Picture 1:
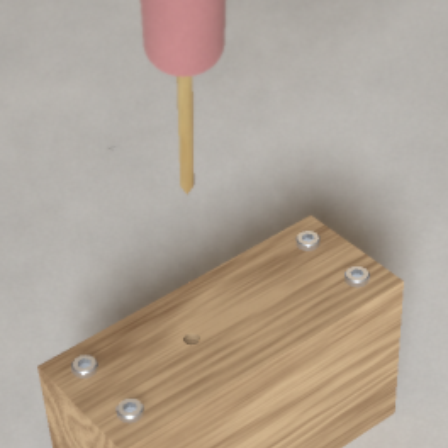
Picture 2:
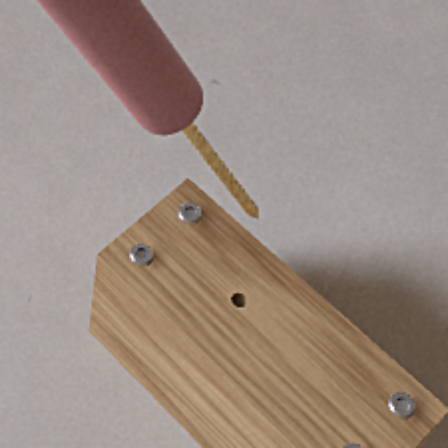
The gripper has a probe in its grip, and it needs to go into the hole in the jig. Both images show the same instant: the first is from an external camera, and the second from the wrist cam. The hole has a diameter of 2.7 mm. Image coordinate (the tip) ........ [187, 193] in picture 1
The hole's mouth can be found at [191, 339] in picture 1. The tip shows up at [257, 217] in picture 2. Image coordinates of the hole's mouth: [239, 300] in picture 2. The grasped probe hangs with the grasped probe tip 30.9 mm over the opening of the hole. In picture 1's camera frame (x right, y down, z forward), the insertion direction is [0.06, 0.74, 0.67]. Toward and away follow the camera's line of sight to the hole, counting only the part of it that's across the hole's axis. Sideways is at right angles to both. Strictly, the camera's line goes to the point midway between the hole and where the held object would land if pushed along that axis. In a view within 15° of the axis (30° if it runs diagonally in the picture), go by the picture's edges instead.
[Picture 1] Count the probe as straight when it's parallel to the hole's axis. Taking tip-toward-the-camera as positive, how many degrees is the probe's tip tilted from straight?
-26 degrees

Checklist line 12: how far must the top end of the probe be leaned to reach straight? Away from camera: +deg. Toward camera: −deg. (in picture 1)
26°

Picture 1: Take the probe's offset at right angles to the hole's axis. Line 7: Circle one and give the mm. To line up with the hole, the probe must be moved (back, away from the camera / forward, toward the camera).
Back, away from the camera, 1.7 mm
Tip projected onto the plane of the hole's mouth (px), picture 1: [198, 345]
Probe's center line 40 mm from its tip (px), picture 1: [184, 41]
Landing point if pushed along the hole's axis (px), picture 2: [230, 306]

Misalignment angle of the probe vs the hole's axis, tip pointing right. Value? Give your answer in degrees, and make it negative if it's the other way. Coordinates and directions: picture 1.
-1
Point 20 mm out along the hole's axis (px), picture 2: [256, 244]
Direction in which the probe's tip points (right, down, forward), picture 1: [0.01, 0.38, 0.93]
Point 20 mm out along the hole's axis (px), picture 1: [184, 244]
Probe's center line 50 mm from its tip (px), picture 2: [140, 66]

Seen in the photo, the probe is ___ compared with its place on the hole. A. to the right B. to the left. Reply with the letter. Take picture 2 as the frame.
B

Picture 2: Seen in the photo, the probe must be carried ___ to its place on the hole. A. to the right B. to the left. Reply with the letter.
A
